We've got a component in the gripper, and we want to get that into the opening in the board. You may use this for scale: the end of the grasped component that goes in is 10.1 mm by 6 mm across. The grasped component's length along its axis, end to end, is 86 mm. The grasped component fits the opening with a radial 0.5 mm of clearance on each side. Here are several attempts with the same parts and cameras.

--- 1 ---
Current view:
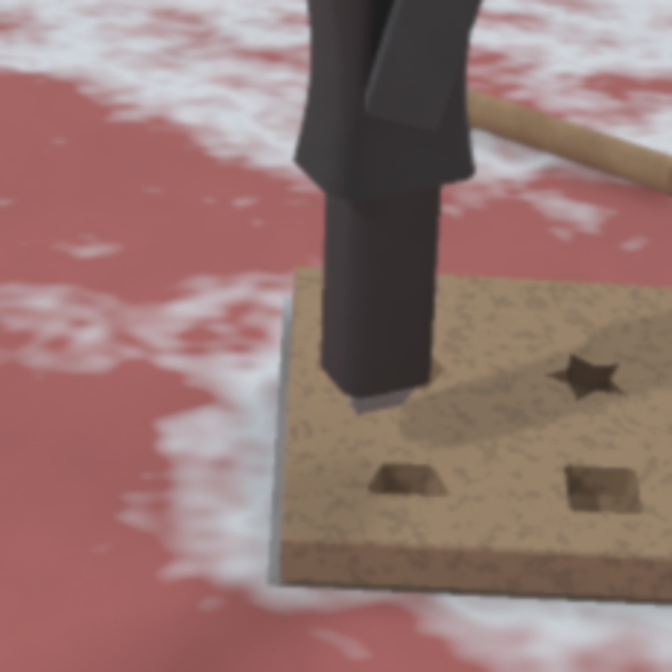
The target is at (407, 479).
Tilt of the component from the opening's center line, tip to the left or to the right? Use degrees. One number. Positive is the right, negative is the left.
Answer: 2

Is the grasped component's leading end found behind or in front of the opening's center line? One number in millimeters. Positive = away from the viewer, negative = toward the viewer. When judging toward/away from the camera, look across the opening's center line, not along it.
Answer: 8

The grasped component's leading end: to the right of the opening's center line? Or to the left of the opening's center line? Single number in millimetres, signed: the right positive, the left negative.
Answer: -6

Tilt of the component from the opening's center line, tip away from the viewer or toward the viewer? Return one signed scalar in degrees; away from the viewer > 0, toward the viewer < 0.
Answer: -5
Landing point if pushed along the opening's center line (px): (370, 441)
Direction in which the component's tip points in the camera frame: [-0.04, 0.87, 0.50]

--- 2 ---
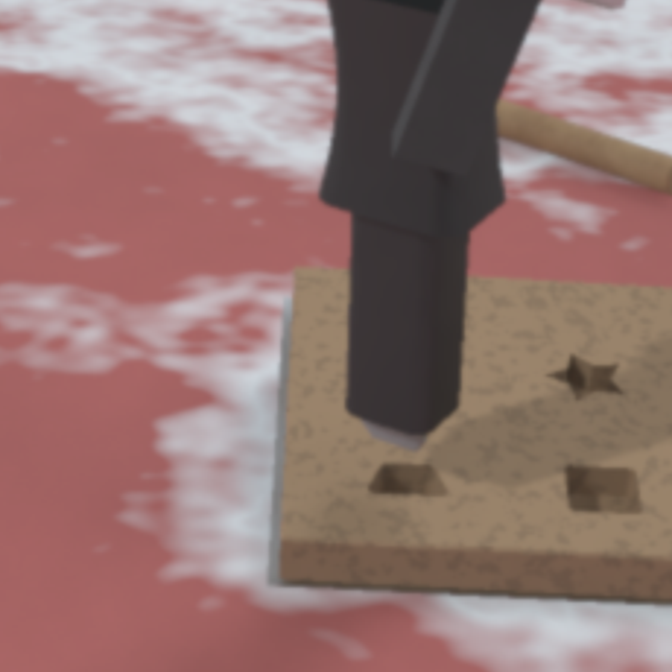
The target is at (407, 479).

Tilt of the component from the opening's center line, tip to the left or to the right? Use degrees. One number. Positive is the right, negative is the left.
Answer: 2

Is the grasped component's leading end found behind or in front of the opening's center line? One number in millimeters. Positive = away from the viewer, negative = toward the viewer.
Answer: 0

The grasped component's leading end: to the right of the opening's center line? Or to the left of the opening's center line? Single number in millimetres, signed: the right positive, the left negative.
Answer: -1

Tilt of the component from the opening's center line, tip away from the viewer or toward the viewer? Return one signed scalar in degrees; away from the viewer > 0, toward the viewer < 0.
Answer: -5
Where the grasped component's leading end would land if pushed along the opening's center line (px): (397, 478)
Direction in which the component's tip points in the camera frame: [-0.03, 0.87, 0.50]

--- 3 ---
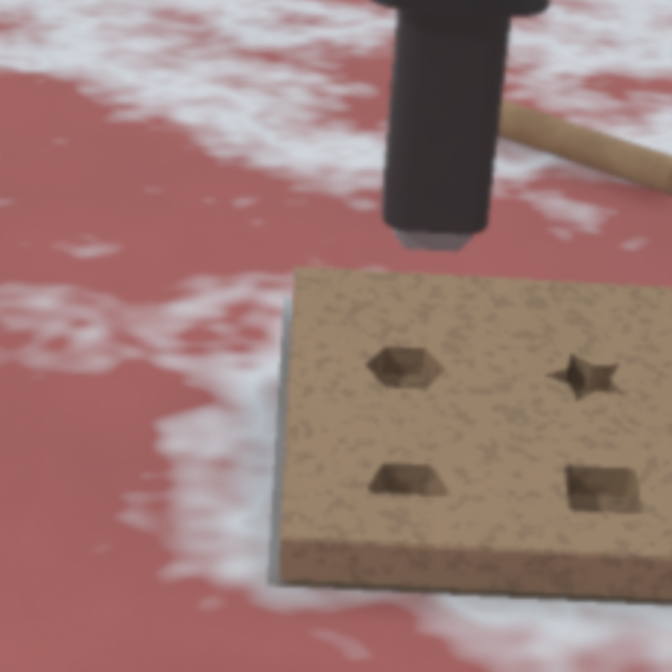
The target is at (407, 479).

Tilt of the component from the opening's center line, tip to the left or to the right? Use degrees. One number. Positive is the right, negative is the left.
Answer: 0

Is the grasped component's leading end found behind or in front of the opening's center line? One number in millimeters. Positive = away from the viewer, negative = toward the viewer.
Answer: 0

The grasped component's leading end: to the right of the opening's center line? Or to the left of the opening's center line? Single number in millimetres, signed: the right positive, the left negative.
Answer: 0

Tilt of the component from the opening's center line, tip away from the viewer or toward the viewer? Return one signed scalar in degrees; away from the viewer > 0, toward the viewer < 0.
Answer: 0
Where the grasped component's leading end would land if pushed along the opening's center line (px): (407, 479)
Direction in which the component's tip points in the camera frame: [-0.07, 0.82, 0.57]

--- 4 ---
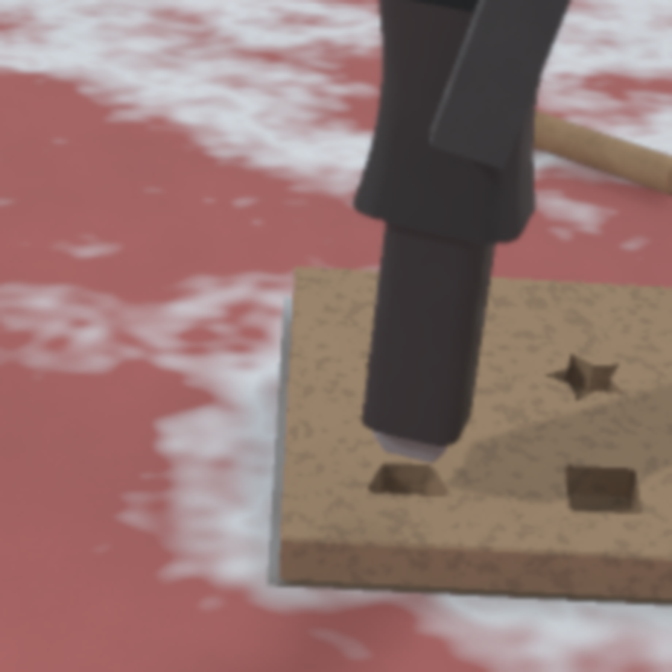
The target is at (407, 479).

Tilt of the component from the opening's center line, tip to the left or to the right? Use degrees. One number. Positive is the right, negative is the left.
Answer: -2

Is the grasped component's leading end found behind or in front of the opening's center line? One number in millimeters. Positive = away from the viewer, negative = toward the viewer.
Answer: -4

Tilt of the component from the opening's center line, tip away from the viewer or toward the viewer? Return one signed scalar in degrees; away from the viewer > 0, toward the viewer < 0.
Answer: -6
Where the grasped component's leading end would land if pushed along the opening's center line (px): (407, 499)
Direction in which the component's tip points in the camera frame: [-0.10, 0.87, 0.48]

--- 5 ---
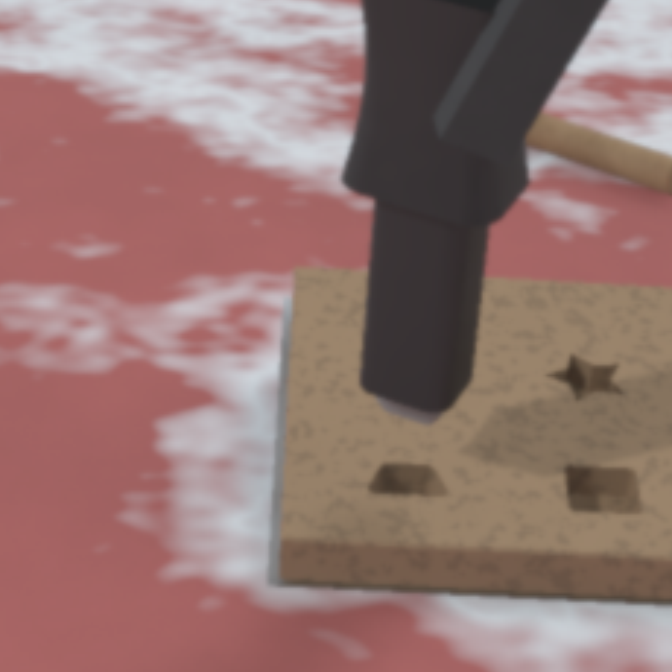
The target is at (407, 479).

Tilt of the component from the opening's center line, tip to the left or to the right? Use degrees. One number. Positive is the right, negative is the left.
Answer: 0

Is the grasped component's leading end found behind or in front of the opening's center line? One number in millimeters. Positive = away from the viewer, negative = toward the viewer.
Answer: 2

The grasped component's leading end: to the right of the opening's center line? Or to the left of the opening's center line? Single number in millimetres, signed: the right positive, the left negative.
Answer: 0

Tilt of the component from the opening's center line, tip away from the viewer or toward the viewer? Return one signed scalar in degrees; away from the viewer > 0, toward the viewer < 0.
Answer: 0
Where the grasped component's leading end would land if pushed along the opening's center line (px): (407, 471)
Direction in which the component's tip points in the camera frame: [-0.07, 0.82, 0.57]
